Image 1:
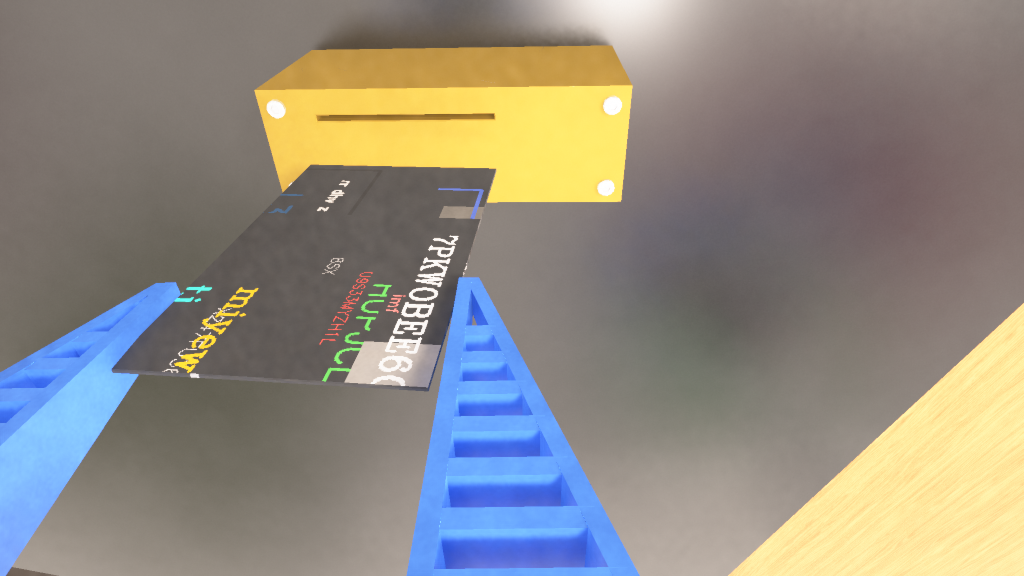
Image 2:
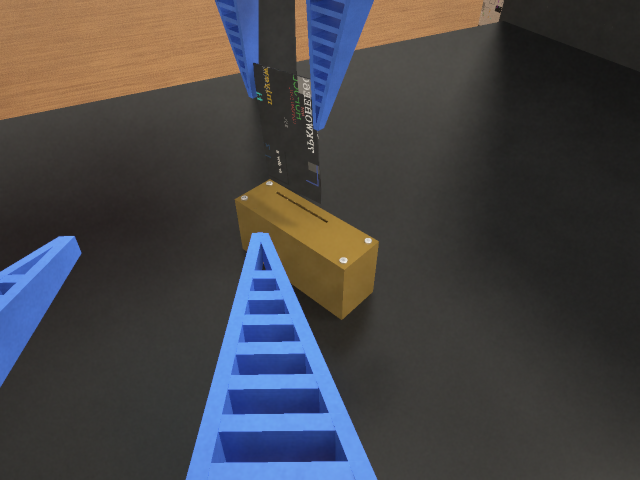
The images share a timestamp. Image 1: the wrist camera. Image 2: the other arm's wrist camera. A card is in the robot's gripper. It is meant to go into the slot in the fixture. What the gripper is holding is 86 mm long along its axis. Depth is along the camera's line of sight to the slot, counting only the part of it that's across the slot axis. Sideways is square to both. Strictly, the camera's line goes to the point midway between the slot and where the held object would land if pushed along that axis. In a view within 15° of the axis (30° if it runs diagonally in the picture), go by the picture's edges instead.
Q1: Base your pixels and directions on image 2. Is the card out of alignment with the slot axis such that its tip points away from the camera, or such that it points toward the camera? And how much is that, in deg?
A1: Toward, 2.8 degrees

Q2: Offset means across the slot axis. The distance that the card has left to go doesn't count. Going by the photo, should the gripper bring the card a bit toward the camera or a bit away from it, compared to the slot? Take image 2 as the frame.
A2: A bit away from the camera, 6.9 mm.

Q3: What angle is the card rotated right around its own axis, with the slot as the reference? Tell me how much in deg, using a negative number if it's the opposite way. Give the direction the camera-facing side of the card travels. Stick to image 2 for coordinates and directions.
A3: 0.0

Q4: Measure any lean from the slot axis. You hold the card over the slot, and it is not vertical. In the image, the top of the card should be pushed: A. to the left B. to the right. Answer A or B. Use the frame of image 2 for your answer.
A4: B
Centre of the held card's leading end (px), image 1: (402, 167)
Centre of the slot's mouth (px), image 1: (404, 117)
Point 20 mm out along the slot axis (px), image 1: (391, 141)
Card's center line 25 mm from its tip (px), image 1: (376, 207)
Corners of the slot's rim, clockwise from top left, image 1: (317, 115), (492, 113), (492, 119), (318, 121)
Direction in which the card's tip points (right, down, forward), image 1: [0.10, -0.57, 0.81]
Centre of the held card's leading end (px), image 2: (294, 190)
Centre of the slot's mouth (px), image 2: (300, 206)
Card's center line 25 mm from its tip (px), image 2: (291, 160)
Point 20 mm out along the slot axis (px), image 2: (299, 184)
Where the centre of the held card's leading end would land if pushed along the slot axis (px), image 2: (295, 212)
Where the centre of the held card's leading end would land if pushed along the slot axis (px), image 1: (414, 142)

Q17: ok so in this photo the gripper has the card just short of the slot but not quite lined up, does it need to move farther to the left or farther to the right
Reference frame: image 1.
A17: farther to the left
